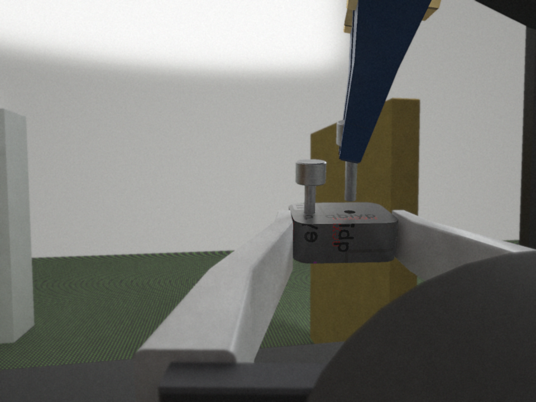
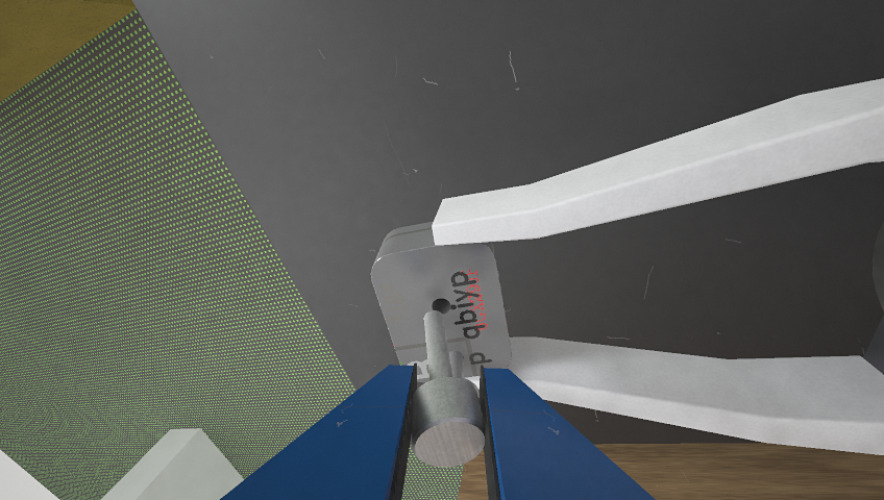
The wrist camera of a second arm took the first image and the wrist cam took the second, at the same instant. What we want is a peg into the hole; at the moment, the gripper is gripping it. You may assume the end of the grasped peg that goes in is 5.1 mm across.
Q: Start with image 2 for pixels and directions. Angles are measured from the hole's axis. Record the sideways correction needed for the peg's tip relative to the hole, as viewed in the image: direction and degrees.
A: Right, 8°
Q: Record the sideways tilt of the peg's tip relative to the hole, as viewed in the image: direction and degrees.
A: Left, 8°
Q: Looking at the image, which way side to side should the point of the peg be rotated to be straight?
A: Right
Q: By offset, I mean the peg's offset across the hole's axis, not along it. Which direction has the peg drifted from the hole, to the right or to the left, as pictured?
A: It has drifted to the left.
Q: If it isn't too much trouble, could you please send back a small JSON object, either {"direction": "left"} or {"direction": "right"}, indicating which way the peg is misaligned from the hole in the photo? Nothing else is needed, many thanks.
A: {"direction": "left"}
